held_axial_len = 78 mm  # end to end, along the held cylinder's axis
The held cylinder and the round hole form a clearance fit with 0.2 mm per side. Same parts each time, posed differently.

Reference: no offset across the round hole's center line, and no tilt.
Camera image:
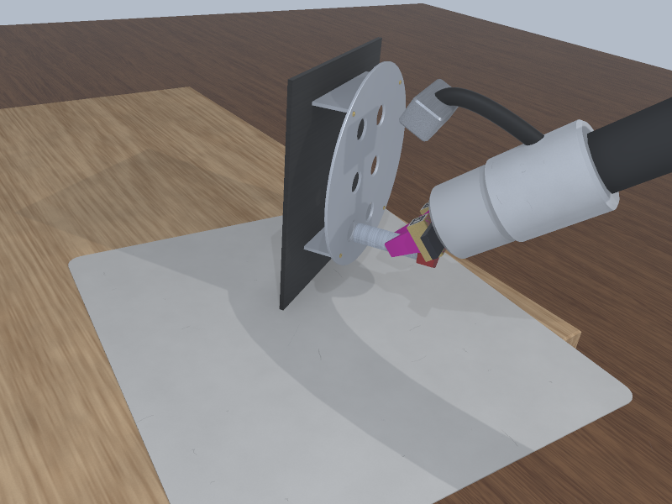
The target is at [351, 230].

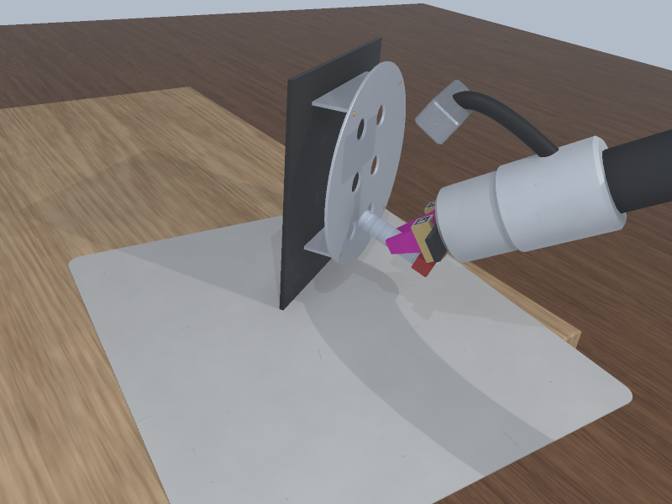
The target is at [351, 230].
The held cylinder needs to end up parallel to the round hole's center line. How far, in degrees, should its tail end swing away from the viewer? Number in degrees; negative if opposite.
-8
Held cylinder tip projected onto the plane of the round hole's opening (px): [353, 215]
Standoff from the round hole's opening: 8.7 mm

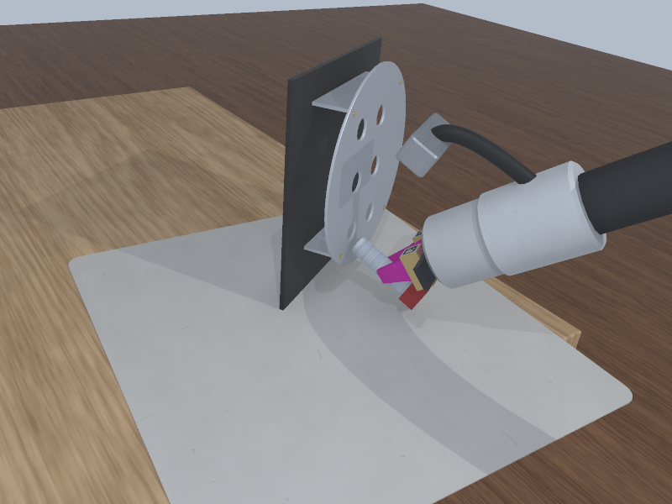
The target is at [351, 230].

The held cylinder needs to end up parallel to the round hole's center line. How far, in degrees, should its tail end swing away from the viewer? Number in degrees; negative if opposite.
-8
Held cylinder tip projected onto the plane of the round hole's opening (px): [350, 241]
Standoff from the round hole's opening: 6.9 mm
